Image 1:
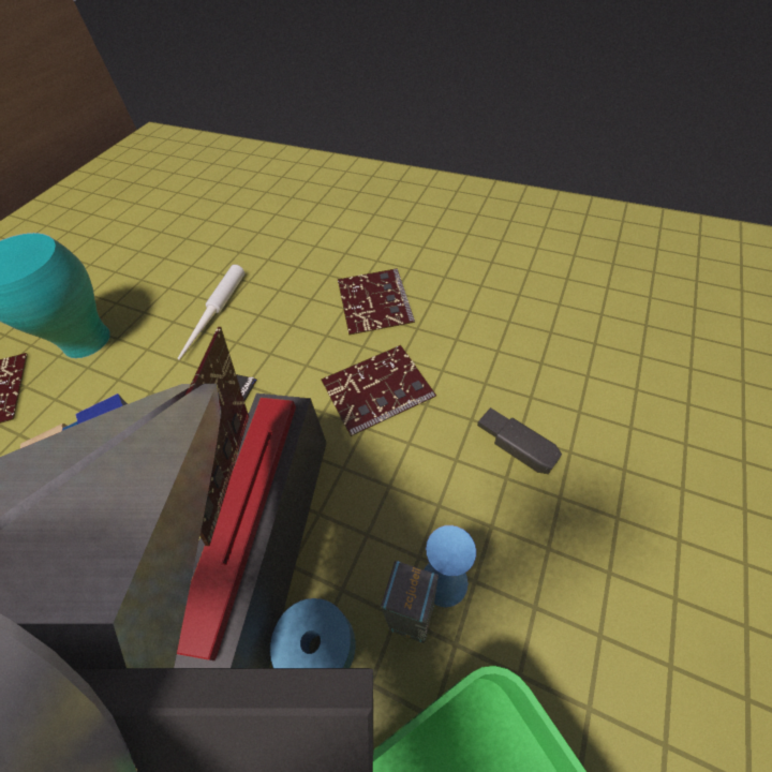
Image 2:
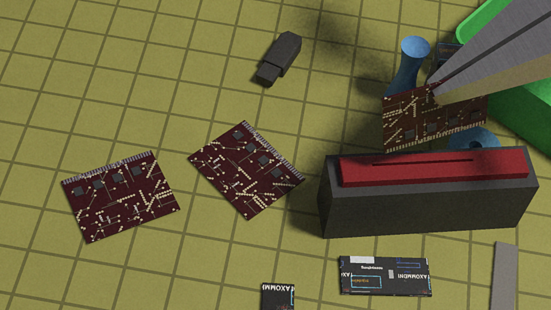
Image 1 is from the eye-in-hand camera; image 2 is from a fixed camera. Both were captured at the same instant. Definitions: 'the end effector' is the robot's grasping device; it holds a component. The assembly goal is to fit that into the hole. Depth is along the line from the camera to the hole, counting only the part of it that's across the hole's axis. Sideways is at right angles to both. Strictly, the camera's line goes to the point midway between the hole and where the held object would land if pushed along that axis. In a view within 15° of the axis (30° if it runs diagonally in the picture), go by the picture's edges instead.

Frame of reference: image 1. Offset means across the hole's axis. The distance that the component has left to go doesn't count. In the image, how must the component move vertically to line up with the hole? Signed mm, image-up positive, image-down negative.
+2.2 mm

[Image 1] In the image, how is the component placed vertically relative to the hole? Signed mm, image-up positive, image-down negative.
-2.2 mm

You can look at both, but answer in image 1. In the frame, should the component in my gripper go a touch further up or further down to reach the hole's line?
up

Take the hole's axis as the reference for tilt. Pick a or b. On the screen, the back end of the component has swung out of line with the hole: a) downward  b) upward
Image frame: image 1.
b

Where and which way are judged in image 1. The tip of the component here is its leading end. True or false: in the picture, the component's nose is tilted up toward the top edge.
False

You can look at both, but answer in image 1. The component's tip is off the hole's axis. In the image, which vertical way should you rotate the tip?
Up

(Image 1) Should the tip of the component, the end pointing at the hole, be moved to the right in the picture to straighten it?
Yes

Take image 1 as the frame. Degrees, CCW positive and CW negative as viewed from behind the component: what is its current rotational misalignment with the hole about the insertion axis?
9°

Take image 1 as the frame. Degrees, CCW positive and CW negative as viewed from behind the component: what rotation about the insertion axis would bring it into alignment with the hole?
-9°
